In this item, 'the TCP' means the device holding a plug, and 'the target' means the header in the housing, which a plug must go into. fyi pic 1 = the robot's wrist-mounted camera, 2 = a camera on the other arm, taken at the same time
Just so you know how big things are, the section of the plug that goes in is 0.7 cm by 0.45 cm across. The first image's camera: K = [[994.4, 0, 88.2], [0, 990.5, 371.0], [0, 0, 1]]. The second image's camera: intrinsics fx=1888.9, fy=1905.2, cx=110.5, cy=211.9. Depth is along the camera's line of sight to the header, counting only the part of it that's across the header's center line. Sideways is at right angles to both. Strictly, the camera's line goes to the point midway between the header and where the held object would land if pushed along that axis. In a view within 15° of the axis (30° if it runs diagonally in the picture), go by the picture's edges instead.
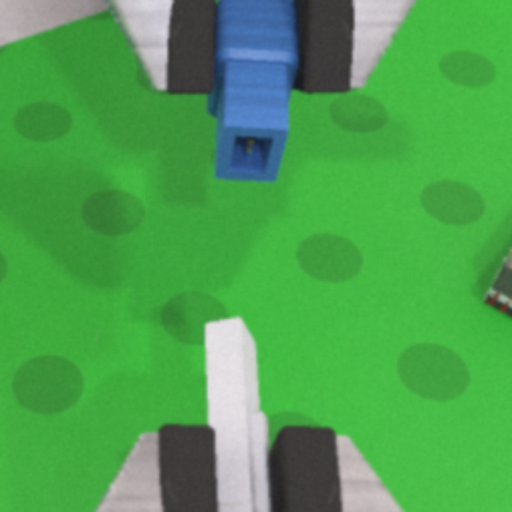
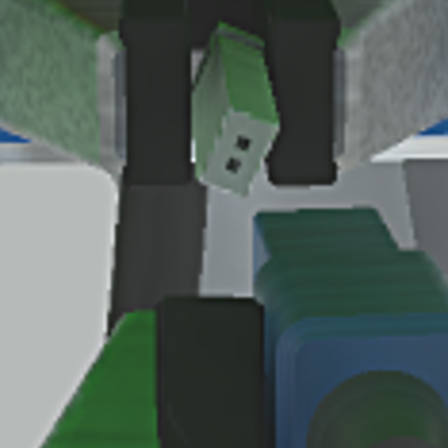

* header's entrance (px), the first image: (250, 155)
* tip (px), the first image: (230, 331)
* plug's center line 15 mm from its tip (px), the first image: (236, 440)
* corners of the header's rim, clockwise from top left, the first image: (235, 135), (273, 138), (264, 173), (228, 171)
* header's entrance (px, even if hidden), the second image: (315, 286)
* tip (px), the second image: (238, 154)
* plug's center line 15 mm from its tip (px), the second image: (229, 104)
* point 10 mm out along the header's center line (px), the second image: (294, 238)
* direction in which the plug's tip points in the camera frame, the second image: [-0.01, 0.33, -0.94]
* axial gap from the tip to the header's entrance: 27.7 mm
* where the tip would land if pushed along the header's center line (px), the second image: (284, 272)
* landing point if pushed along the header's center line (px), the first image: (233, 159)
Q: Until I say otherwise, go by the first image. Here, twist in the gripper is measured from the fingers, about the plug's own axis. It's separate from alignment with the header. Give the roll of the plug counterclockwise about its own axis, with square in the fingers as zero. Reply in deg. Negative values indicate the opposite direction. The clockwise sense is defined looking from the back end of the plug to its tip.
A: 23
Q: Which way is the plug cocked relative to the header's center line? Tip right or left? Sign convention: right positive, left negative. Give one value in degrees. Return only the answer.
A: -4
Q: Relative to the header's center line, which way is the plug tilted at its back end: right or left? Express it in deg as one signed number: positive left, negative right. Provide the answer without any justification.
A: -4
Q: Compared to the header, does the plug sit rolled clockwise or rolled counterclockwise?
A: counterclockwise
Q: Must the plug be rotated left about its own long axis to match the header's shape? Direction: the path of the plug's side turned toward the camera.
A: no
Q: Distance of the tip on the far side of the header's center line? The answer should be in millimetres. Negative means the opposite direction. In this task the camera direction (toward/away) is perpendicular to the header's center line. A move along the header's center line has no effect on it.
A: 0.8
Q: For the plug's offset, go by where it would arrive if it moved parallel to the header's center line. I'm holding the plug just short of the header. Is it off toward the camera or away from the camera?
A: It's off away from the camera.
